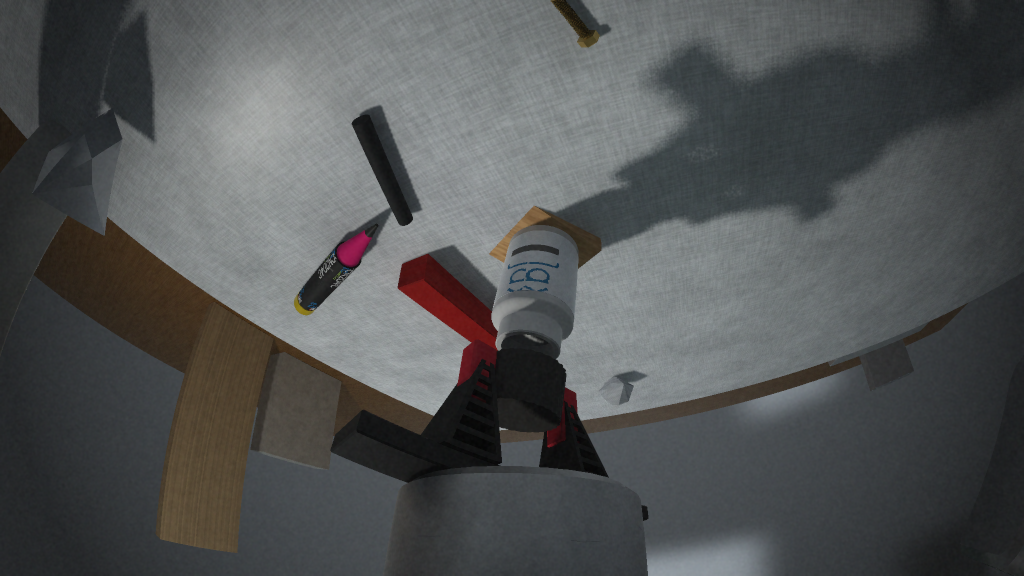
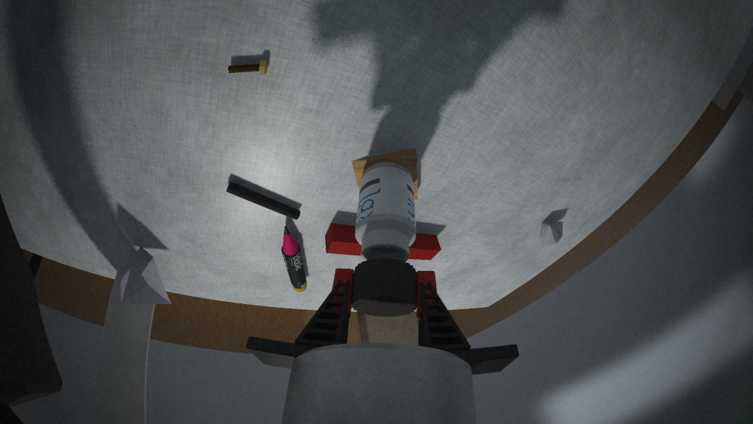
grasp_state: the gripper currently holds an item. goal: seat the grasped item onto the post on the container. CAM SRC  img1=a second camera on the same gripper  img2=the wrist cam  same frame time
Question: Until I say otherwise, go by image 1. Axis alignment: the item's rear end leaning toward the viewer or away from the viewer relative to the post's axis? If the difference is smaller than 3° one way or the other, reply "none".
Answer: none
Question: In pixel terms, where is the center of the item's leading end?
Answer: [524, 370]
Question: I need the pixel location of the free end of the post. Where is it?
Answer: [527, 349]
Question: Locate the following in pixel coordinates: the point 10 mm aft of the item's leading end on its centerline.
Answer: [520, 393]
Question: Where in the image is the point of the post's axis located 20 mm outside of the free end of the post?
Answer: [519, 395]
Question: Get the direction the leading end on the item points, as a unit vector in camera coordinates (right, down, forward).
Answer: [0.18, -0.74, 0.64]
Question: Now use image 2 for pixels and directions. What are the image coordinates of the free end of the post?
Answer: [384, 256]
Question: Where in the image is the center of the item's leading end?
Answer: [385, 272]
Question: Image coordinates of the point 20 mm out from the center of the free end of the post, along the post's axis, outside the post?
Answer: [383, 291]
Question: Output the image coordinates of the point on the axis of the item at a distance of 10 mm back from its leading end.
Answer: [384, 290]
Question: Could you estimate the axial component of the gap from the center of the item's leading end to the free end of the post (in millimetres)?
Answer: 9.2
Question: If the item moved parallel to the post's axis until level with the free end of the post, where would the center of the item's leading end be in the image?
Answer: [385, 256]
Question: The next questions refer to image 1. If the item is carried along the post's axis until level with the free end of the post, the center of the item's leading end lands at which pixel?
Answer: [528, 350]
